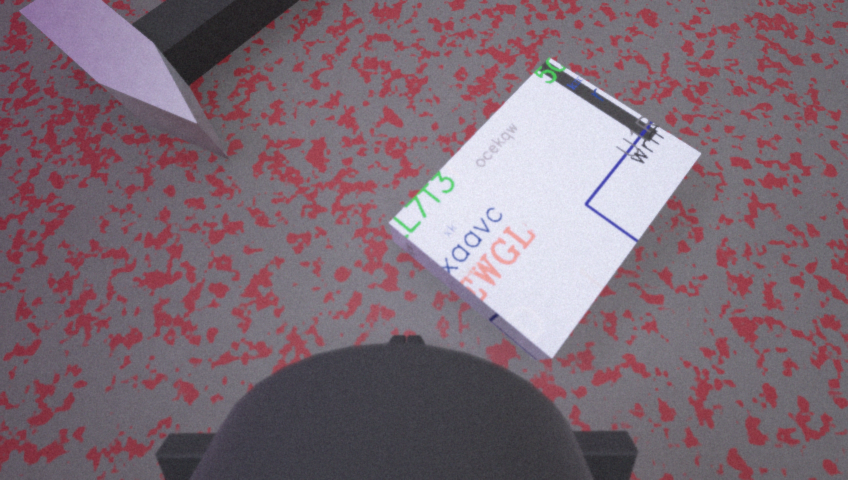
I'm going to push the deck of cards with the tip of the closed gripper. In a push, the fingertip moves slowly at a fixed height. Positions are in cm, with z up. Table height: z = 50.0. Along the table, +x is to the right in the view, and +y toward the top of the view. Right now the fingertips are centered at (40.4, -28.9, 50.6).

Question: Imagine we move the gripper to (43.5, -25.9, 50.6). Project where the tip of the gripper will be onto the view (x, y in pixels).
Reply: (491, 253)

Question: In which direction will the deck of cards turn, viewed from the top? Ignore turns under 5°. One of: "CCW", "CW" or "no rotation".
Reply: no rotation
